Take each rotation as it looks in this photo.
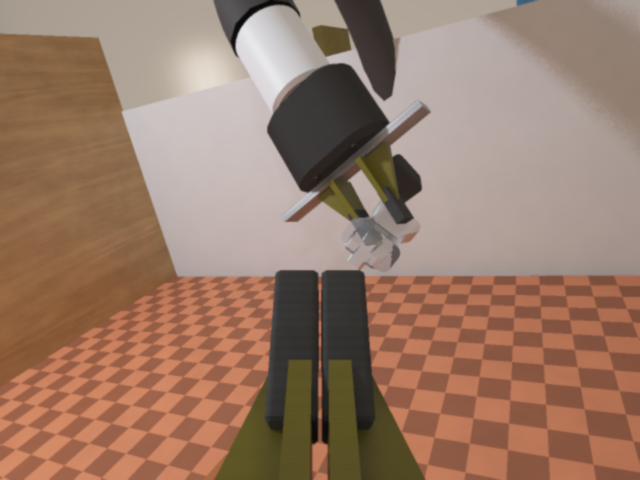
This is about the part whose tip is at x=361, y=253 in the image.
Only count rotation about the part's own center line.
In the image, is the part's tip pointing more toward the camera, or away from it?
Toward
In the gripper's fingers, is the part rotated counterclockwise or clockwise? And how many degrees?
Counterclockwise, 17 degrees
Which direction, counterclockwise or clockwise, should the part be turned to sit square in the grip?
Clockwise
